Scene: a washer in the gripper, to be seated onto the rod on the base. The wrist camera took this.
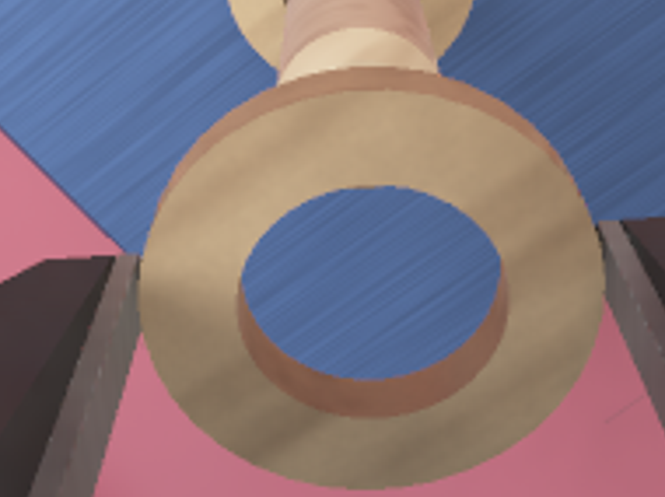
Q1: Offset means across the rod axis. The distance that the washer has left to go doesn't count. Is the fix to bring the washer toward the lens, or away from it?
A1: Toward the lens, 4.7 mm.
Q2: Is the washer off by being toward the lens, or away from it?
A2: Away from the lens, 4.7 mm.
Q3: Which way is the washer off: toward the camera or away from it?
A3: Away from the camera, 4.7 mm.
